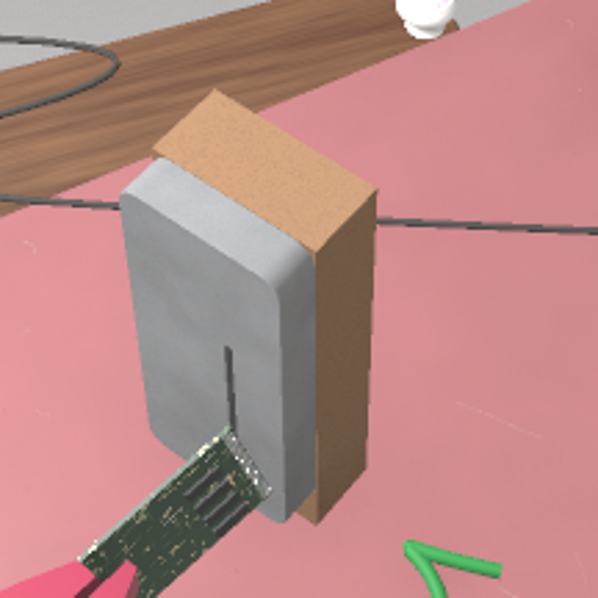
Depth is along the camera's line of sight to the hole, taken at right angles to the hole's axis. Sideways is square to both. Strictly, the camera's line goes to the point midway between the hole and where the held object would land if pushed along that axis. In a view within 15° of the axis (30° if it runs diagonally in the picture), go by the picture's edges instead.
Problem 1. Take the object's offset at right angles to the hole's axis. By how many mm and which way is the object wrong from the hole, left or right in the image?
17.6 mm right

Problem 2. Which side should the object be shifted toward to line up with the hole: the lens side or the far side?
the far side

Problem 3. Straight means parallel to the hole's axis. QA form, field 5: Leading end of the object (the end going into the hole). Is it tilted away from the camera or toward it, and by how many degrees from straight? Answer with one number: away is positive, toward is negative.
-19°

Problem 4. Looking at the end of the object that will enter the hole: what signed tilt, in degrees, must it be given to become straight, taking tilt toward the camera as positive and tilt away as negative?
-19°

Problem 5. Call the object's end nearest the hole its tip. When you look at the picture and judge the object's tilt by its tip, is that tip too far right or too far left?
The tip is too far right.

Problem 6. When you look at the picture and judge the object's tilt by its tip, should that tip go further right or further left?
The tip should go further left.
